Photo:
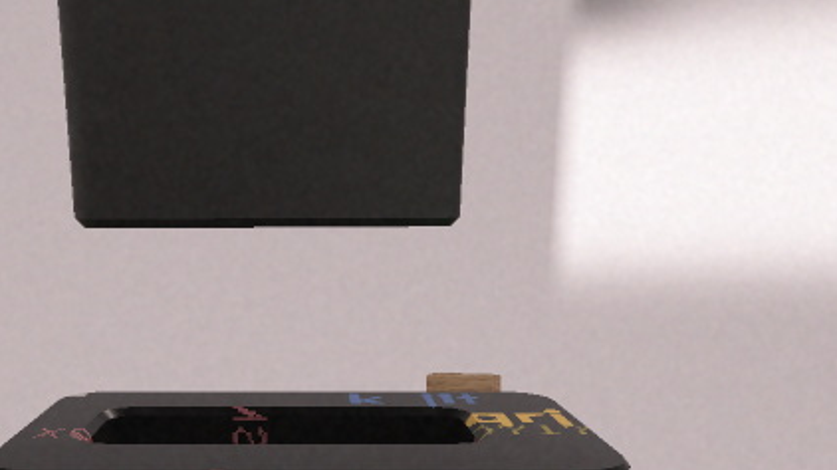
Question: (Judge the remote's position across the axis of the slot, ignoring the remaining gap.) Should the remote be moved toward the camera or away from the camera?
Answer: toward the camera
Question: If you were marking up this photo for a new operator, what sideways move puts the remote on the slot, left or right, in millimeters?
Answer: Right, 2.0 mm
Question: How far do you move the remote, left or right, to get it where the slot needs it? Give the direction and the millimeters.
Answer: 2.0 mm right
